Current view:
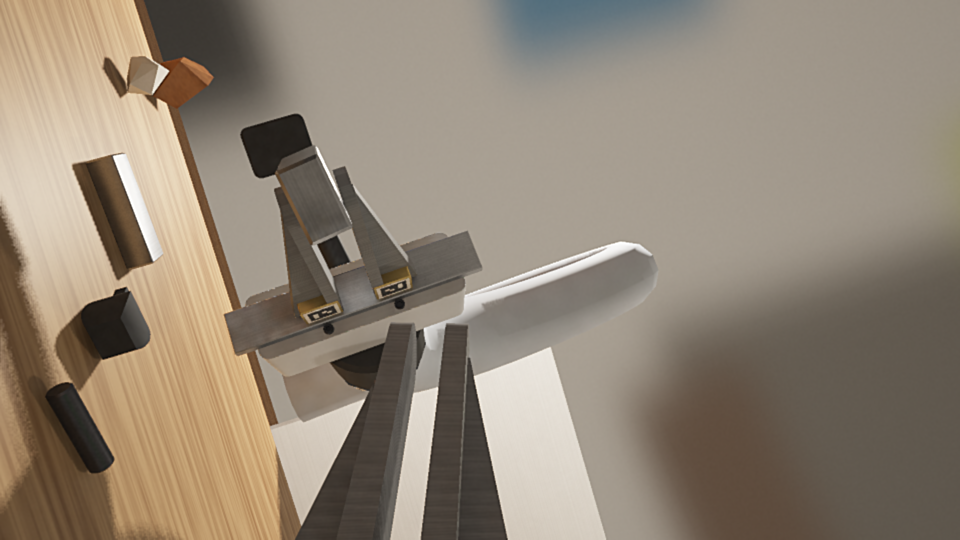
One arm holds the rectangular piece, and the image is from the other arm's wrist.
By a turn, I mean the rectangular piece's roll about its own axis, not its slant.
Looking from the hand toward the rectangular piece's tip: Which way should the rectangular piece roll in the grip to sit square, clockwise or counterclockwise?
counterclockwise
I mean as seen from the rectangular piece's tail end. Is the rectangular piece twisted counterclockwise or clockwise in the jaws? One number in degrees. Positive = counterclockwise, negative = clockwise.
-6
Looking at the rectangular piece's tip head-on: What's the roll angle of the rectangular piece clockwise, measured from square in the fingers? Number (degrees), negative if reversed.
-6
